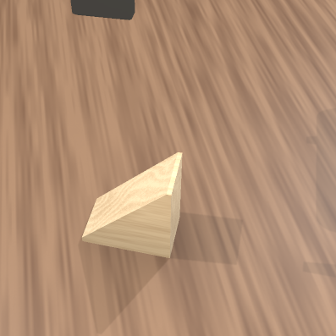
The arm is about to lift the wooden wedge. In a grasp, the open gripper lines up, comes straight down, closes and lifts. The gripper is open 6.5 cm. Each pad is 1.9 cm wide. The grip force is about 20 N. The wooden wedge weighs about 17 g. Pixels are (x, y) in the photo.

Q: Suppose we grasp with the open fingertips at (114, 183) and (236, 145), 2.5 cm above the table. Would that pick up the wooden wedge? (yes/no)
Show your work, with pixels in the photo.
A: Way in: clear.
The fingers overlap it by 1.7 cm from their tips.
They meet a corner or a slope.
That's too steep for friction to hold.
Answer: no
